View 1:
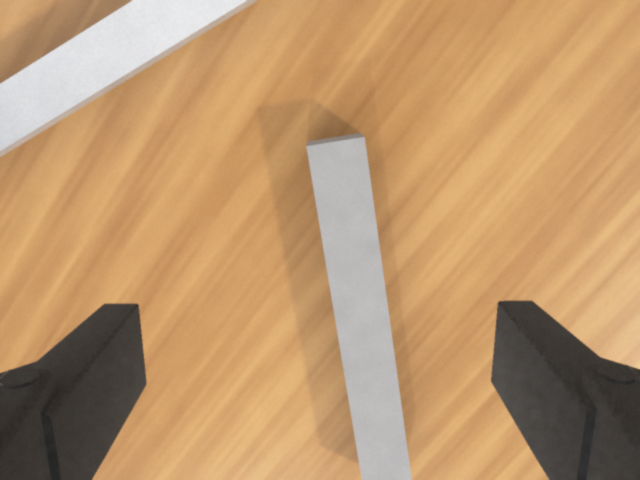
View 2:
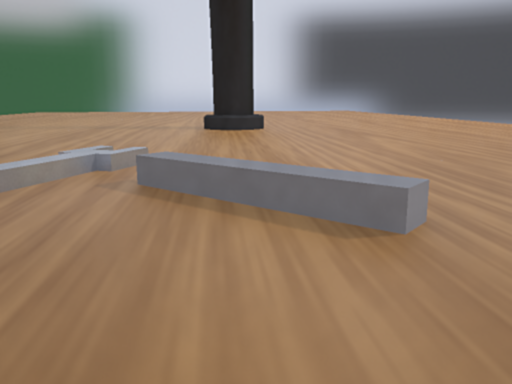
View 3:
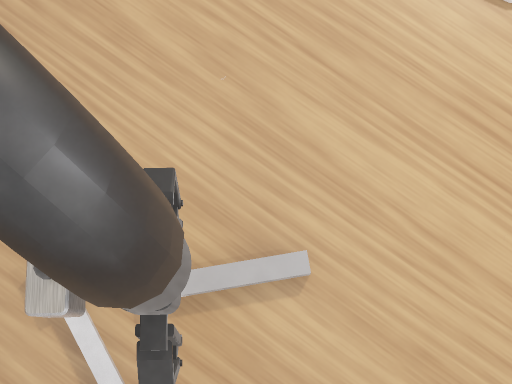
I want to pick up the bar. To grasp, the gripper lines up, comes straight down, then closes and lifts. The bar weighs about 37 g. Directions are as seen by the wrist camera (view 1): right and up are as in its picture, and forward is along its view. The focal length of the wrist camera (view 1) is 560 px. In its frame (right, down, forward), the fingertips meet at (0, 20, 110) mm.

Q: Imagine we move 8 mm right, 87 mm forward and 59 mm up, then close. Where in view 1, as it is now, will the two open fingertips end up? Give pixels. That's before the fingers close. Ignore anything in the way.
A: (245, 132) and (441, 130)

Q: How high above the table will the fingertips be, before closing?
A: 4 mm

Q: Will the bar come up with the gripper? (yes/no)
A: yes

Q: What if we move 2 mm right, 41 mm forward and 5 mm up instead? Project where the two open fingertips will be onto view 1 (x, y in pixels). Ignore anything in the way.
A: (197, 299) and (452, 297)
